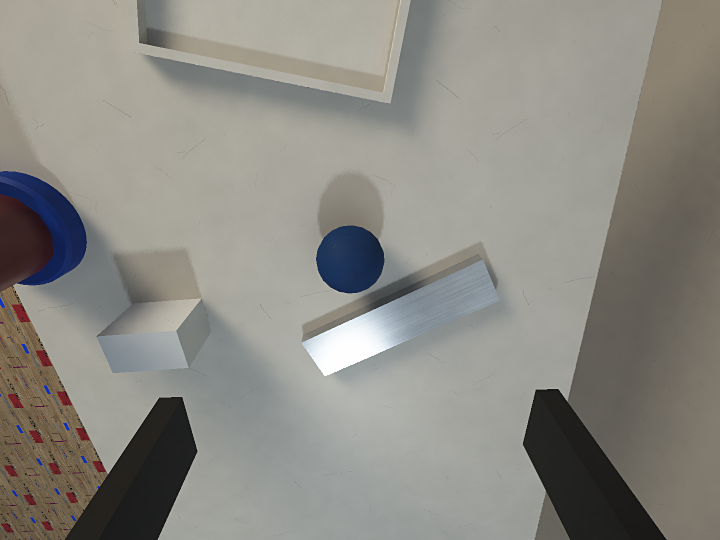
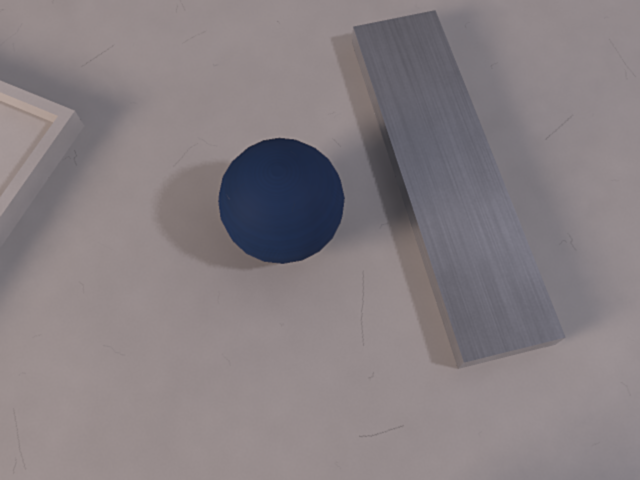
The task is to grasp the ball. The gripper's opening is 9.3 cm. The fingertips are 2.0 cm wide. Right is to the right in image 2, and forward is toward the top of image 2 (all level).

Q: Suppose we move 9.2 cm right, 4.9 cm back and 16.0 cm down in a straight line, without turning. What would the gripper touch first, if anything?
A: Nothing
